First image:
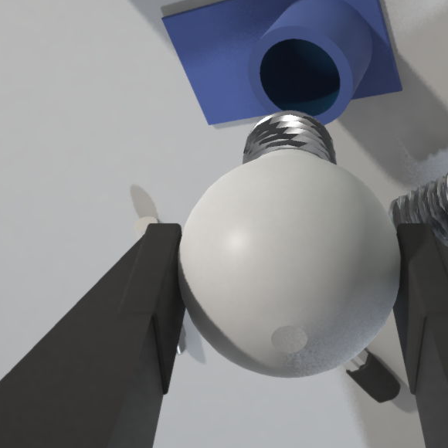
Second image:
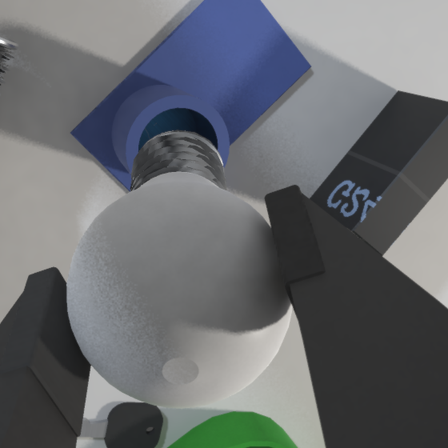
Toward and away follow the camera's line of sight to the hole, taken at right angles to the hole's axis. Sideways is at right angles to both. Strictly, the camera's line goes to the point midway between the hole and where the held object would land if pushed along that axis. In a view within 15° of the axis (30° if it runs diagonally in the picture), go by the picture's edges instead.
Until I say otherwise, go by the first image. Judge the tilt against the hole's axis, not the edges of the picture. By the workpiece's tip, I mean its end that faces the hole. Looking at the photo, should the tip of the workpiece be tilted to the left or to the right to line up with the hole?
To the right.
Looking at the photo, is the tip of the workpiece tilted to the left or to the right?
To the left.
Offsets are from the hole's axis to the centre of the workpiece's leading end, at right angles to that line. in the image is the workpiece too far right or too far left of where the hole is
too far right
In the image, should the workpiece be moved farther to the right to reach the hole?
No
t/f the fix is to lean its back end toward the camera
false
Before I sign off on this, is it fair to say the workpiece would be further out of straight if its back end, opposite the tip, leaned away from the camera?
No
